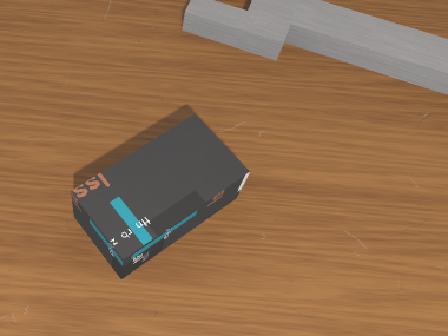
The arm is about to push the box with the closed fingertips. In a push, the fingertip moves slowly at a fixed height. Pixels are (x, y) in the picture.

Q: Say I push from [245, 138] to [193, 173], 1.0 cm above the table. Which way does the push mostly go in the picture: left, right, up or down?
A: left

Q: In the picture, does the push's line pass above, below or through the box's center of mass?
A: Through it

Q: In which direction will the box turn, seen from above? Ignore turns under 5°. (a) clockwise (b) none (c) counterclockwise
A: b
